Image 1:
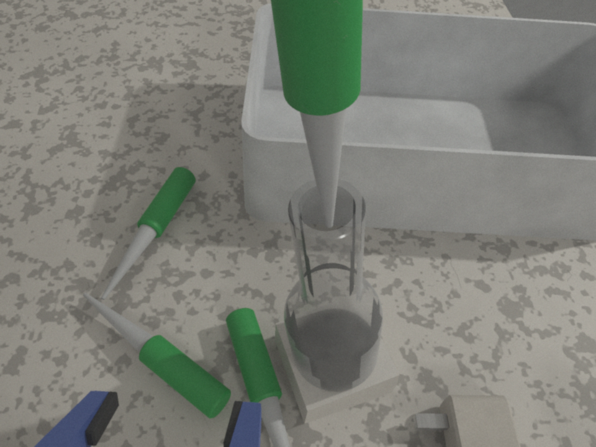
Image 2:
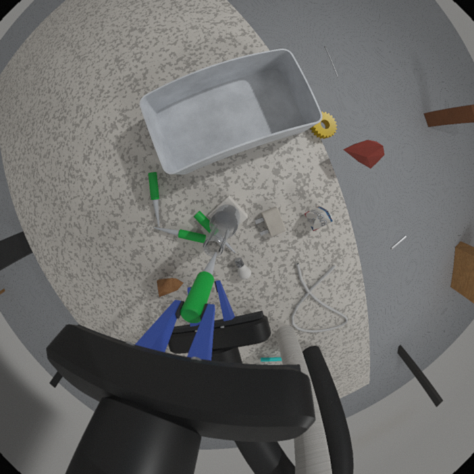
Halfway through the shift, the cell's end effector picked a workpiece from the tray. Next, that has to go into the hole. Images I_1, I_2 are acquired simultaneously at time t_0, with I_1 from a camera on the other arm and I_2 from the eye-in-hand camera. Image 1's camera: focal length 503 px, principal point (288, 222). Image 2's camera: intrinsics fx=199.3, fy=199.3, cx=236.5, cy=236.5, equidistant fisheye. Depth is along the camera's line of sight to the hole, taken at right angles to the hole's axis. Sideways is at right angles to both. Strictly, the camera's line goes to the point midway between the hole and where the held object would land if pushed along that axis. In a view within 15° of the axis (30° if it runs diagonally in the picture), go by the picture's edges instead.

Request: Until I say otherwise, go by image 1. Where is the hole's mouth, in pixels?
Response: (326, 207)
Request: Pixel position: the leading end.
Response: (329, 224)
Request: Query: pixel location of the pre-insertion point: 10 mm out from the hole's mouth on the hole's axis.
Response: (325, 185)
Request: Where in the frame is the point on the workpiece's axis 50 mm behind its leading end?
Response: (321, 81)
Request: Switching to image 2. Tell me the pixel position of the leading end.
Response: (215, 252)
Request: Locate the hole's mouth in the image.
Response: (212, 248)
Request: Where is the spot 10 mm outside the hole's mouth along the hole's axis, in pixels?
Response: (211, 252)
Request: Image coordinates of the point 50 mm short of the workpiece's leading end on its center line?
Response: (204, 279)
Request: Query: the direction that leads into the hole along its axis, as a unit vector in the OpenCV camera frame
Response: [0.09, -0.38, 0.92]
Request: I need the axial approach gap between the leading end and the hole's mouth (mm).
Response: 0.2 mm
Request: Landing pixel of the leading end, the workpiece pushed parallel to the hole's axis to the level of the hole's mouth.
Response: (215, 252)
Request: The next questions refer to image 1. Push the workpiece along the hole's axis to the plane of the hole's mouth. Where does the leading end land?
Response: (329, 225)
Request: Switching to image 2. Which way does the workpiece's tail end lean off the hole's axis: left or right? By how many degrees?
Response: 0.0°
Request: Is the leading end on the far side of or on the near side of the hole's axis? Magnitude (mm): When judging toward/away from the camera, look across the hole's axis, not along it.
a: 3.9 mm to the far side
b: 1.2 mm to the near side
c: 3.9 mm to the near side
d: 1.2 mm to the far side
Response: a
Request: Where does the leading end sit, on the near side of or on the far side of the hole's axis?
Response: Far side
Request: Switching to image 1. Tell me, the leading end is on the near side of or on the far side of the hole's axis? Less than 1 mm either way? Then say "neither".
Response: Near side
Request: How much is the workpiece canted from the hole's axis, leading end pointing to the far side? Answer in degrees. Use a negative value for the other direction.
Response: 0.0
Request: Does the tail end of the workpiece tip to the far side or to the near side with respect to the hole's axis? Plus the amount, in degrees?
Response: 0.0°
